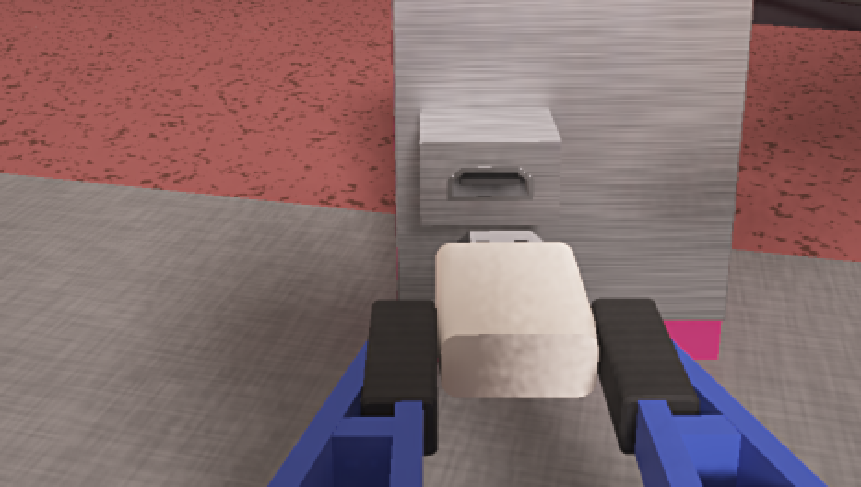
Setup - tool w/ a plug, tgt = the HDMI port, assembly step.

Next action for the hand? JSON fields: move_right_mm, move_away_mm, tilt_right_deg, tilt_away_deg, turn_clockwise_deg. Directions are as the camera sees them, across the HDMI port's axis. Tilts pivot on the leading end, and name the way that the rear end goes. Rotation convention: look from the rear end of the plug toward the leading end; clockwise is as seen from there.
{"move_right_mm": 0.0, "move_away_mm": 0.2, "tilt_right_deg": 0, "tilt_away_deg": 0, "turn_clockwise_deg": 0}
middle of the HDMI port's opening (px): [490, 184]
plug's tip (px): [499, 242]
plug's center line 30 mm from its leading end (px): [516, 347]
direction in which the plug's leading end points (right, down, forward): [0.01, -0.28, 0.96]
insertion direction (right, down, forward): [0.01, -0.28, 0.96]

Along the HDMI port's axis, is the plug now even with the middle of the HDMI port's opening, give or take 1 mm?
no
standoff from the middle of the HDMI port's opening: 24.5 mm
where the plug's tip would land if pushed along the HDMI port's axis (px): [490, 183]
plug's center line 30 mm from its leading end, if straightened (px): [516, 347]
